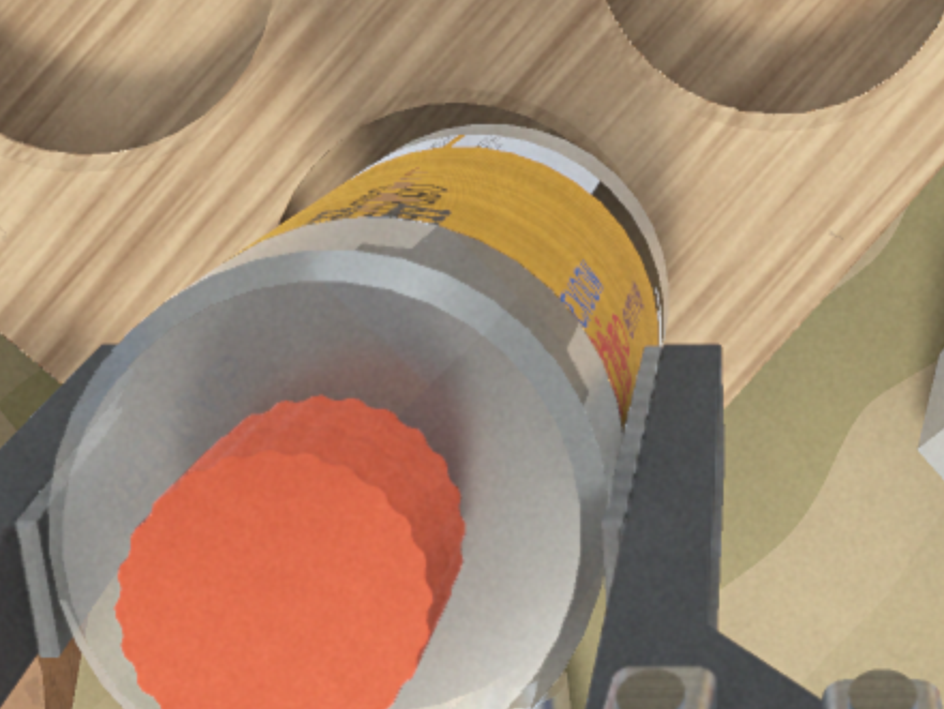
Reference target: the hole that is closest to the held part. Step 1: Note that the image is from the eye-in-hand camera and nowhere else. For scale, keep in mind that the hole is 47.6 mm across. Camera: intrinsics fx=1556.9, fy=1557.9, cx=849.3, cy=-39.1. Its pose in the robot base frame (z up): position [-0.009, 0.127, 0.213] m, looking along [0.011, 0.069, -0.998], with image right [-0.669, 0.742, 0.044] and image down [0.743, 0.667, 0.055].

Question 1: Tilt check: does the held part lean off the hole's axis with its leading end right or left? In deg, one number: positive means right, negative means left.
0
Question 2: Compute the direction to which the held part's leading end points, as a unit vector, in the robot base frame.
[0.01, 0.01, -1.00]
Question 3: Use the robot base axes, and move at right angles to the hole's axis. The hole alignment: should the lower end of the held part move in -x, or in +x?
+x
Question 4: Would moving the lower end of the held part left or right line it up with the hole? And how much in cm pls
left, 0.54 cm
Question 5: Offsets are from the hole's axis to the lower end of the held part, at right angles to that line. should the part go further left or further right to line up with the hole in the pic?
further left
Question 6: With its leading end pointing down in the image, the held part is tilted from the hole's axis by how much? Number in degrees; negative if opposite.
1
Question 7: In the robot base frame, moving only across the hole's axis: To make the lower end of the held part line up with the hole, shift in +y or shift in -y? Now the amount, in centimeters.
-y, 0.41 cm
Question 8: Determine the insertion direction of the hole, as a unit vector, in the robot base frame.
[0.00, 0.00, -1.00]
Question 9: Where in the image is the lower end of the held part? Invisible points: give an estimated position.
(493, 297)
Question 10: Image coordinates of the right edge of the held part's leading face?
(653, 295)
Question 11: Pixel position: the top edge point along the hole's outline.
(452, 103)
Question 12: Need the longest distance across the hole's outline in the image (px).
378 px
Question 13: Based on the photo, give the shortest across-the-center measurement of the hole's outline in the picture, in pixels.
367 px
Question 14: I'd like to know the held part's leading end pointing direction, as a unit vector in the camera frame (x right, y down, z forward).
[-0.05, -0.04, 1.00]
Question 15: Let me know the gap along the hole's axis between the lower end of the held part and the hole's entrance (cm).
0.35 cm
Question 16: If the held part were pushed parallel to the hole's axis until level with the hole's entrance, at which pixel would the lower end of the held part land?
(498, 289)
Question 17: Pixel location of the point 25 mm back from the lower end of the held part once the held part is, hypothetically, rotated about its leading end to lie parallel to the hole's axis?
(450, 359)
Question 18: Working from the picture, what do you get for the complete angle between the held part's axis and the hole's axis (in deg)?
1 deg
